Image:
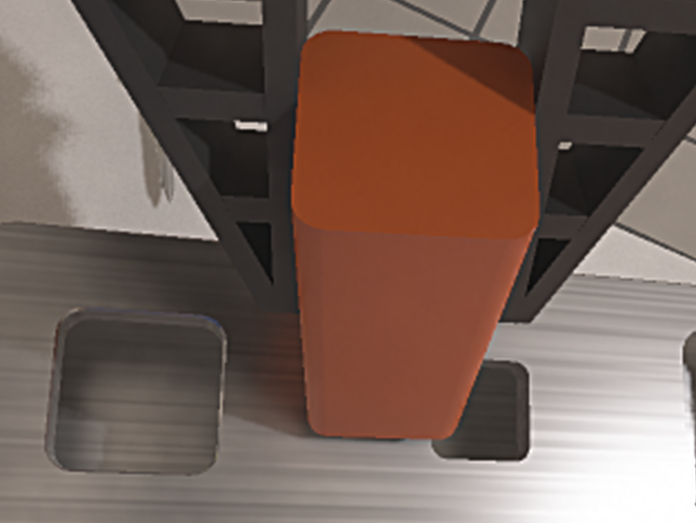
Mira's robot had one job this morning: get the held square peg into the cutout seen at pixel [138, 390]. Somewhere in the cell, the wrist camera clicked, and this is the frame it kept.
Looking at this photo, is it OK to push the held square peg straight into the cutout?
No. Tilt the held square peg's tail end 8.1° to the right and 10.7° toward the bottom of the picture, pivoting on its tip. Move the held square peg 41 mm to the left and 5 mm toward the bottom of the picture. Then push it straight in.
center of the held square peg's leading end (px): [384, 368]
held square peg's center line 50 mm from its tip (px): [405, 216]
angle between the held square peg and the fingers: 24.9°
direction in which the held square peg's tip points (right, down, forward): [-0.10, 0.38, 0.92]
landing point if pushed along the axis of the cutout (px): [379, 373]
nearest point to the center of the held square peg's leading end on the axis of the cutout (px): [136, 385]
